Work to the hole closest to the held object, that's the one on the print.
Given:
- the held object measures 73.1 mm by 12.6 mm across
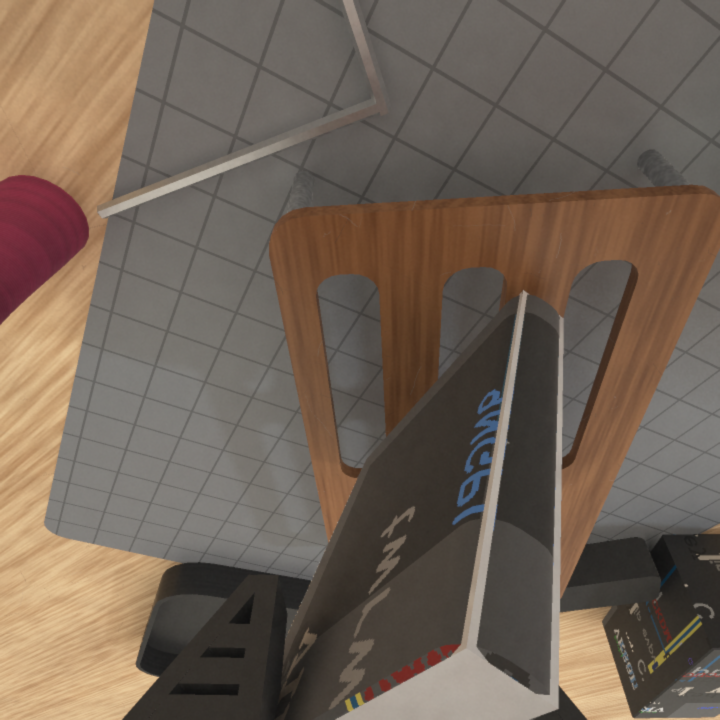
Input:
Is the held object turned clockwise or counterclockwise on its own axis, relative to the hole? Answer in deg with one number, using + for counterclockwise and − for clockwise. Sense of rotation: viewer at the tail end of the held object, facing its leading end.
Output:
-32
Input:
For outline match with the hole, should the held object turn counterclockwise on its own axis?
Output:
Yes
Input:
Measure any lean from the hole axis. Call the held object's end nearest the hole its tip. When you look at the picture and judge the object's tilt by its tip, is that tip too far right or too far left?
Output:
The tip is too far right.
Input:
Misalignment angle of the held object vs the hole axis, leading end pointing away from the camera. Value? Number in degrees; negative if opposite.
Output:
14
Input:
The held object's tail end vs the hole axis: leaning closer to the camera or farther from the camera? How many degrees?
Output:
Closer, 14°
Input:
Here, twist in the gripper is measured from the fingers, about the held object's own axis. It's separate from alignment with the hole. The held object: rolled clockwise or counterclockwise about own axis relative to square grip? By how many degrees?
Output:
Clockwise, 29°
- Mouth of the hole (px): (464, 390)
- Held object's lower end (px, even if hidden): (448, 403)
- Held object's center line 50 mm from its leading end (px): (398, 567)
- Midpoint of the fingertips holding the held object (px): (358, 596)
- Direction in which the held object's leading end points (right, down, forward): [0.31, -0.52, 0.80]
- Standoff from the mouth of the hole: 3.5 mm
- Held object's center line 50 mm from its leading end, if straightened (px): (481, 604)
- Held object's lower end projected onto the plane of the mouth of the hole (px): (446, 393)
